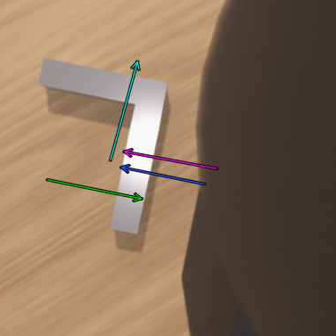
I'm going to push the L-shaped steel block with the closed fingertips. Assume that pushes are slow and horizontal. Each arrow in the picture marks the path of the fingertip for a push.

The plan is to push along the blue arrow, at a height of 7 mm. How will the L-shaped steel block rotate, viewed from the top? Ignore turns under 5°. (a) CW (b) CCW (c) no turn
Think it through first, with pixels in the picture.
The push goes from [204, 184] to [121, 167].
In the picture, it goes mostly left.
The center of mass is at [121, 127].
The push's line passes below the center of mass.
Pushing left, below the center of mass, turns it clockwise.
Answer: a
